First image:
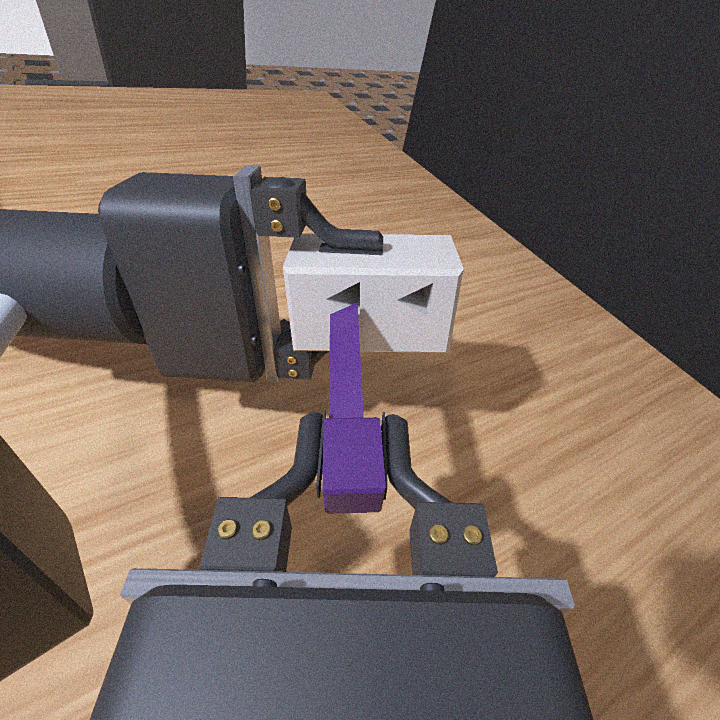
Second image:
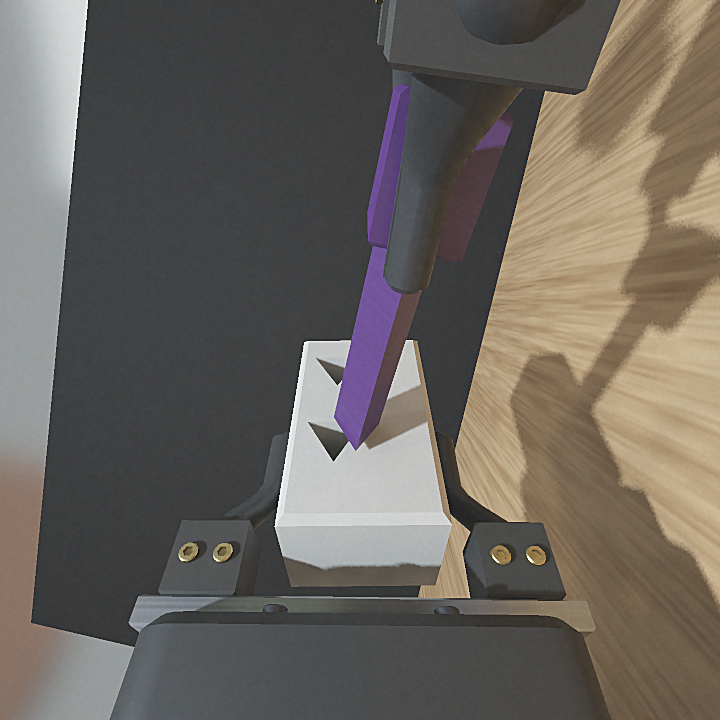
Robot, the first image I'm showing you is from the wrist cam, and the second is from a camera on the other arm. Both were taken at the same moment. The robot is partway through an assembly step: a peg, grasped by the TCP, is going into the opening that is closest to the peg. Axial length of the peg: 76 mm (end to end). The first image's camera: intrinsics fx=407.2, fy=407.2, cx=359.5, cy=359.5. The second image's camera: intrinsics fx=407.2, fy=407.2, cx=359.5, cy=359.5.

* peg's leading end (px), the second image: (356, 430)
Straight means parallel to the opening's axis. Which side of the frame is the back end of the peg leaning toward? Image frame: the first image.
Right
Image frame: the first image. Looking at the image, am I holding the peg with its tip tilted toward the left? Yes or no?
Yes
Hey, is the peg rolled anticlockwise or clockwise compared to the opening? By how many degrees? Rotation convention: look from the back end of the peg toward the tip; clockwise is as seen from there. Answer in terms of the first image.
clockwise, 1°
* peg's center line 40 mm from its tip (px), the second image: (393, 298)
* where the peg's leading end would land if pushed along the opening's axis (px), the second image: (356, 434)
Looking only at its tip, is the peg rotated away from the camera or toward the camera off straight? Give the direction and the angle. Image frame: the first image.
Toward the camera, 11°
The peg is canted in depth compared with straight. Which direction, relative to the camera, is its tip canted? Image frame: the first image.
Toward the camera
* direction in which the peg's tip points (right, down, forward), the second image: [-0.20, 0.79, 0.58]
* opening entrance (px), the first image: (348, 299)
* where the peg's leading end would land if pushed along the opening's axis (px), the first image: (348, 311)
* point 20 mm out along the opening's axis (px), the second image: (331, 379)
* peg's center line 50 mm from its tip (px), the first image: (351, 422)
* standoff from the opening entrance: 1.6 mm
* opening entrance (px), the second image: (334, 434)
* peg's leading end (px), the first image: (348, 314)
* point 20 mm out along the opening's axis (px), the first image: (345, 328)
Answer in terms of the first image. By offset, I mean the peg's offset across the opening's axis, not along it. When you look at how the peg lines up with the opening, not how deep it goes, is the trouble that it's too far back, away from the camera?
Yes
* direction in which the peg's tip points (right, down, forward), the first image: [-0.04, -0.77, 0.63]
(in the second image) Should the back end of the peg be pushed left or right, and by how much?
Left, 12°
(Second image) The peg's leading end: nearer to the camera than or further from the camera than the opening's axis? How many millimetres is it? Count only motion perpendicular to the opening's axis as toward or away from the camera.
nearer, 0.4 mm
